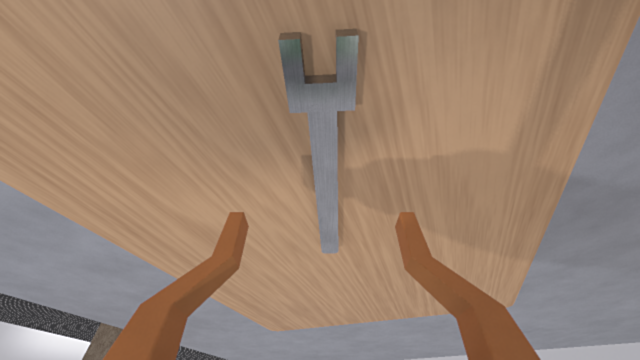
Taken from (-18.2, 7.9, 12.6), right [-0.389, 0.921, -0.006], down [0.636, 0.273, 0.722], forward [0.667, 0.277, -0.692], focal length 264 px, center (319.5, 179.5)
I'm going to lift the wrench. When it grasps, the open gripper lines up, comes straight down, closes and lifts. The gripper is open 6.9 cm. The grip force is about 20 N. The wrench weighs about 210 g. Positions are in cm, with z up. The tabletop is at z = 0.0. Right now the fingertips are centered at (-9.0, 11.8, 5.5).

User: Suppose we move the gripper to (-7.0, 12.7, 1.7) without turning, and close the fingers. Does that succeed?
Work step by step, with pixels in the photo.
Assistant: Open fingertips: (265, 188) and (377, 188)
Their height above the table: 1.7 cm
Way in: clear.
Between the pads: nothing. They close 0.8 cm short of it.
Answer: No.

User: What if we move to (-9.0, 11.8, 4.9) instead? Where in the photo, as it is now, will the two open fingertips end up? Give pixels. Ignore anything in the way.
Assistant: (249, 208) and (395, 209)

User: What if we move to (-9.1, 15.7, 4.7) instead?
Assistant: (325, 223) and (457, 223)

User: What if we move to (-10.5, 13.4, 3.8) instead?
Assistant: (292, 180) and (435, 180)

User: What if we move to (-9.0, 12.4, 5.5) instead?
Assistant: (259, 222) and (408, 223)
